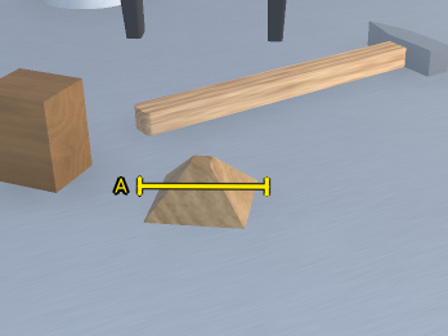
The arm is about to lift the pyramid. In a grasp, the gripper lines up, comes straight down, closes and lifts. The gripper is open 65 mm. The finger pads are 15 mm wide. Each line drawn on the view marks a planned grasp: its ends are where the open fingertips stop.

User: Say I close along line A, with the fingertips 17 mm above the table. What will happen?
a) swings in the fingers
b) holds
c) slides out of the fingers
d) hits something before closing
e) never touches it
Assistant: c
